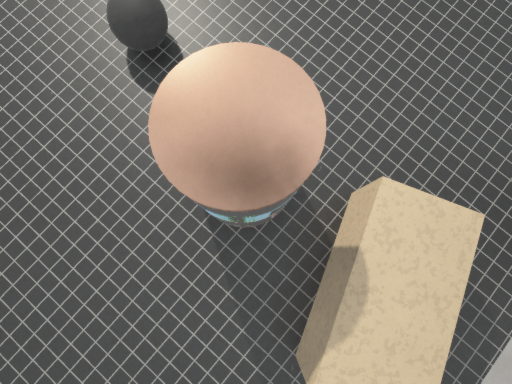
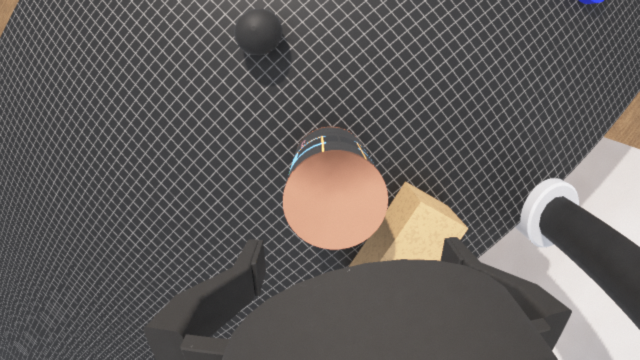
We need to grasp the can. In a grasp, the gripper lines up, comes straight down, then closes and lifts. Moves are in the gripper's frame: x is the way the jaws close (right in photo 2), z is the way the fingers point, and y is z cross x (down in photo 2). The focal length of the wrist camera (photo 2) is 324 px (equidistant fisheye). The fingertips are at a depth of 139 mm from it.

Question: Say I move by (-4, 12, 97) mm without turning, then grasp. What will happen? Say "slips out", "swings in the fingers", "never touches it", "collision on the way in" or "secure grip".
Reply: secure grip

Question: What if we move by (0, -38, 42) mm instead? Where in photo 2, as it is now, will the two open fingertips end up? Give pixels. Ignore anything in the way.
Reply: (273, 149) and (424, 150)

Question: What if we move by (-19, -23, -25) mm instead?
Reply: (199, 234) and (426, 235)
